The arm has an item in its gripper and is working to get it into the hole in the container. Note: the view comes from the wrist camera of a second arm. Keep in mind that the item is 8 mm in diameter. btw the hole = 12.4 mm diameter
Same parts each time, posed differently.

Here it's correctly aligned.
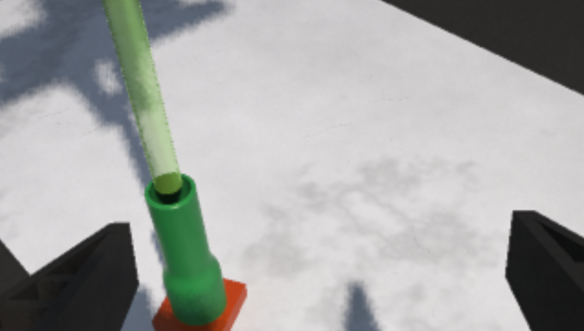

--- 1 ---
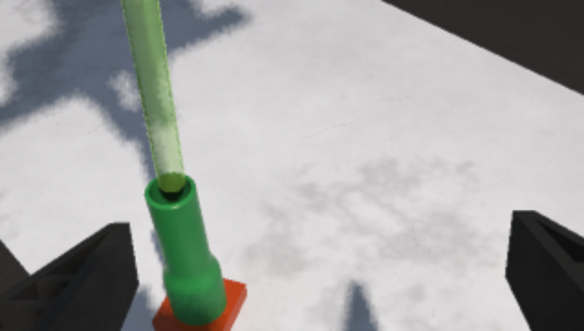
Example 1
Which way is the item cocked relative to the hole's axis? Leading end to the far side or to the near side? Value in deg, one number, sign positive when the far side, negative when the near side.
6

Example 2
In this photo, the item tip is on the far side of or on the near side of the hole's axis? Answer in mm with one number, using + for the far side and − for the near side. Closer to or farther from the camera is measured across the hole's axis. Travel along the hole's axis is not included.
2.3

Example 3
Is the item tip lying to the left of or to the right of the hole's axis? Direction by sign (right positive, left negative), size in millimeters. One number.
1.1

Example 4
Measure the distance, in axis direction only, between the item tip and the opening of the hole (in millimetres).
0.6 mm

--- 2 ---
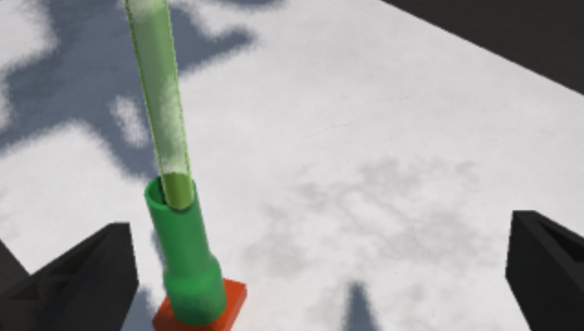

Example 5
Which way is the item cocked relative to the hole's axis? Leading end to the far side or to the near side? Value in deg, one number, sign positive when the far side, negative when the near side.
14

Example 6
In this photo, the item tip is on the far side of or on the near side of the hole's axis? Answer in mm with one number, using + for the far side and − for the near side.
-7.7

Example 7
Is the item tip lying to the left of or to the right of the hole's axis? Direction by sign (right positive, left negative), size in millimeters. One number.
2.2

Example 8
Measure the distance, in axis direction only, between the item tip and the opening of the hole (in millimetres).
3.7 mm

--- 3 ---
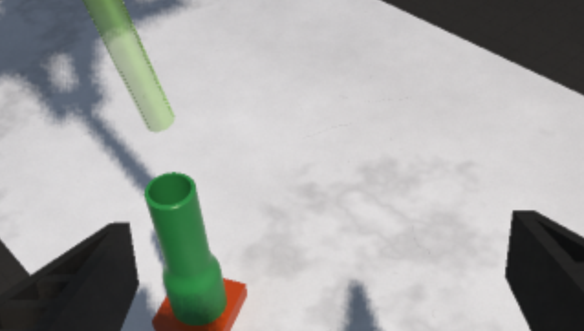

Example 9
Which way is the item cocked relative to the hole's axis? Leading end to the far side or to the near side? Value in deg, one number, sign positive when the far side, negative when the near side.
2

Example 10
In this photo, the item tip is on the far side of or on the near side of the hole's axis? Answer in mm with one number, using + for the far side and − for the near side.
0.3

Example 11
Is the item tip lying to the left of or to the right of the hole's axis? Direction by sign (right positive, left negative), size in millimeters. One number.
2.1

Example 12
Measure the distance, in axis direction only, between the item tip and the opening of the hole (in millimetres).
23.9 mm

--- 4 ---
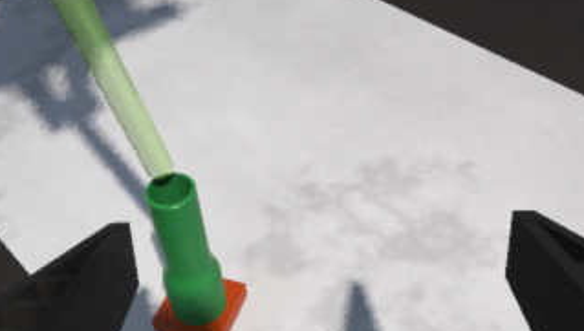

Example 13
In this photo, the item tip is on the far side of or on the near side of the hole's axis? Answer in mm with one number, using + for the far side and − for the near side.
3.9

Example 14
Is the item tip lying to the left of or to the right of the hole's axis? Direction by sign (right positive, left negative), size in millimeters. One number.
-1.1

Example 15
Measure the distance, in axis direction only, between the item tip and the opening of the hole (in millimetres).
5.0 mm

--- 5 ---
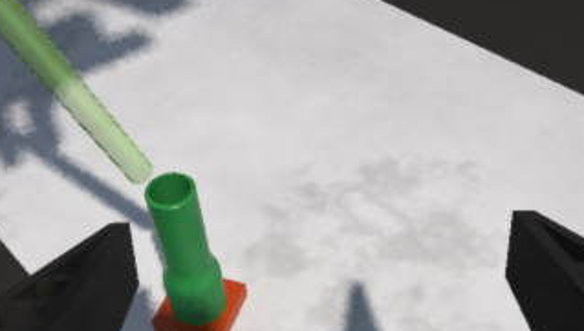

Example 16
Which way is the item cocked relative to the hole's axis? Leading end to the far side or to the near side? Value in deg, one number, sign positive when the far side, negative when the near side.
6

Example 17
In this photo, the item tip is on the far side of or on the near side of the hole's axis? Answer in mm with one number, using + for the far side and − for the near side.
6.4

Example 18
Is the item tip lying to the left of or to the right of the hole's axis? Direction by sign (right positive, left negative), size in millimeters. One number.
-6.6

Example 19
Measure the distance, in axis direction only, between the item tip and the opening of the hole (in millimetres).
3.1 mm
